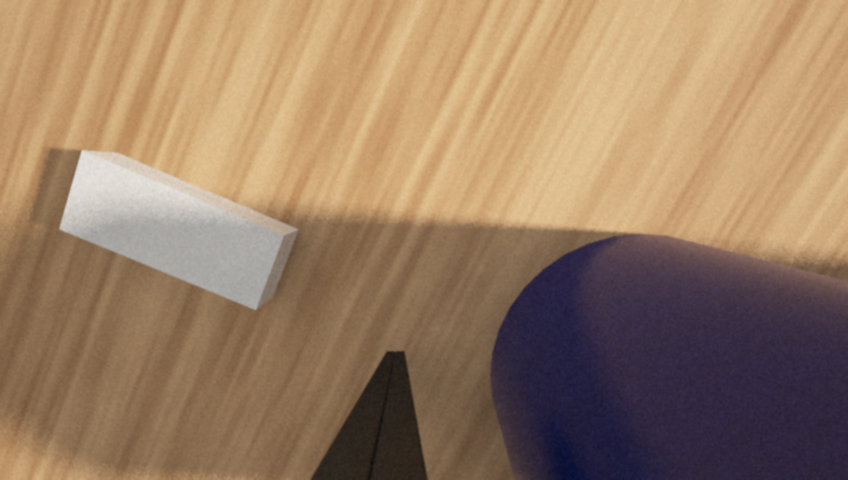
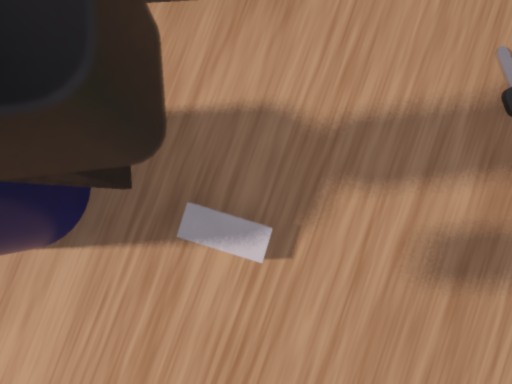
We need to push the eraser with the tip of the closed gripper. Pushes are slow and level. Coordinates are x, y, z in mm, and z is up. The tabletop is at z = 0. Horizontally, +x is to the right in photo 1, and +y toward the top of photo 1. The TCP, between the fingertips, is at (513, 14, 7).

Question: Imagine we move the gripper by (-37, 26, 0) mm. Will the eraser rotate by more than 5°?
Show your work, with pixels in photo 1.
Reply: The push goes from (396, 372) to (258, 280).
In photo 1, it goes mostly left.
The center of mass is at (184, 229).
The push's line passes through the center of mass.
Pushing left, through the center of mass, slides it with almost no turn.
Answer: No.
